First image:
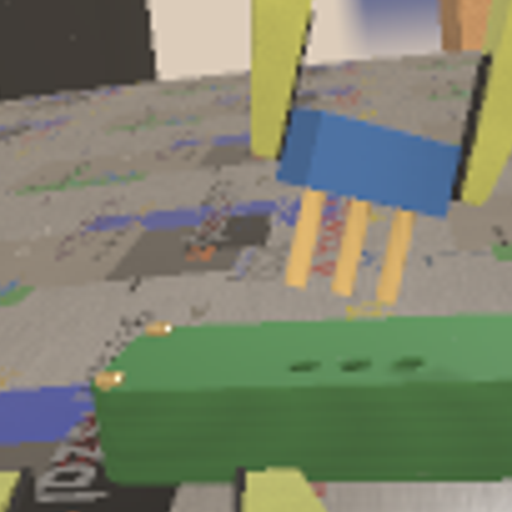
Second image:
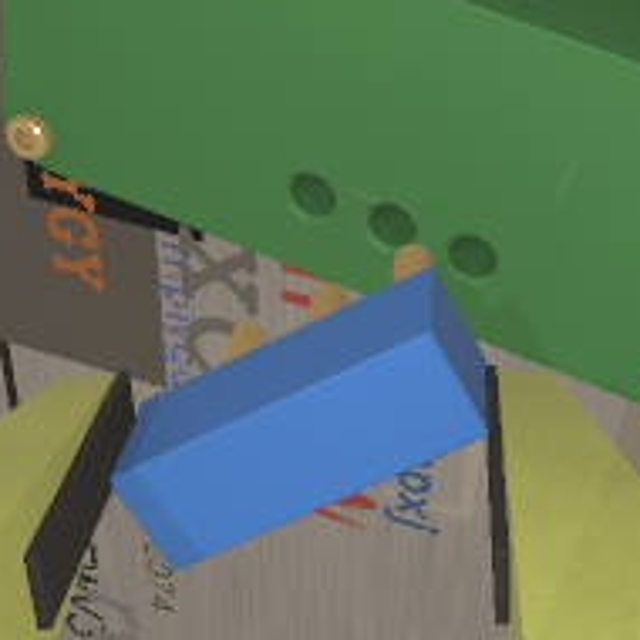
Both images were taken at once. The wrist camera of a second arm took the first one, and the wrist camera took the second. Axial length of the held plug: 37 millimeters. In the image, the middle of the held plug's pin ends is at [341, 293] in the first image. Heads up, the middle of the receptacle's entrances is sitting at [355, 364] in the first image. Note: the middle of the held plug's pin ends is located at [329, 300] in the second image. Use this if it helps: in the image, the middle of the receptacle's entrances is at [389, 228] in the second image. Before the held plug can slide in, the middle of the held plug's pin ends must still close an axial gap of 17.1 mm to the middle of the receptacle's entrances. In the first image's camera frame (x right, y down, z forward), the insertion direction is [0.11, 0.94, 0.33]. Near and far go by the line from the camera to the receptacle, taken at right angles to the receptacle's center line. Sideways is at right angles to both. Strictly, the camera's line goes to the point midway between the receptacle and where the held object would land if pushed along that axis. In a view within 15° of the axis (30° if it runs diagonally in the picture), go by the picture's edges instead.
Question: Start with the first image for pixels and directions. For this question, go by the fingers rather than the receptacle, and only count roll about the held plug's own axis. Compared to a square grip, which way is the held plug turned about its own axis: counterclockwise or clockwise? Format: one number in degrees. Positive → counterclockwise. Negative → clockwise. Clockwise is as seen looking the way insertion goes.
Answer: 26
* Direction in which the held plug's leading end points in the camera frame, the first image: [-0.21, 0.96, 0.17]
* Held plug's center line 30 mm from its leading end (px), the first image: [371, 158]
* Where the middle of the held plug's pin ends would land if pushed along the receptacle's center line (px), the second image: [379, 234]
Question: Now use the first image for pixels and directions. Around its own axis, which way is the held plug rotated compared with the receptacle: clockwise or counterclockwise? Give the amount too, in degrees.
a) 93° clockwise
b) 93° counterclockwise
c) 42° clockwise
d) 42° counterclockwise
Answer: d
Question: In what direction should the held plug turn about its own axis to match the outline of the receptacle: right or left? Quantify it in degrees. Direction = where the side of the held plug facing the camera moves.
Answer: Left, 42°
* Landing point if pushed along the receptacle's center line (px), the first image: [348, 367]
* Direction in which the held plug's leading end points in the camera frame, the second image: [0.00, -0.42, 0.91]
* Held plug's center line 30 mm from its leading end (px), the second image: [304, 422]
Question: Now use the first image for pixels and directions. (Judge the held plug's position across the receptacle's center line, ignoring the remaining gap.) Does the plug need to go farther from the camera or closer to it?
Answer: Farther from the camera, by 1 mm.
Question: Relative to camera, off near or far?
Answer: Near
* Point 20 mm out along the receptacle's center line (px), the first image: [346, 278]
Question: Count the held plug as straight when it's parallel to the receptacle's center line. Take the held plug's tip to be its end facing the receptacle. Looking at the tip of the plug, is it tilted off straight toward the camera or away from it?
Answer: Toward
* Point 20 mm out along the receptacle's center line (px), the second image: [331, 307]
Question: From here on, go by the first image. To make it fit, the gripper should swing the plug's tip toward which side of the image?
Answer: Right
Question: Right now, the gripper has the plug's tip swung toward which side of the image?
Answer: Left
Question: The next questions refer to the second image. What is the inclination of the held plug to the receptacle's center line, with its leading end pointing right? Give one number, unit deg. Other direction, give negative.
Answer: -11
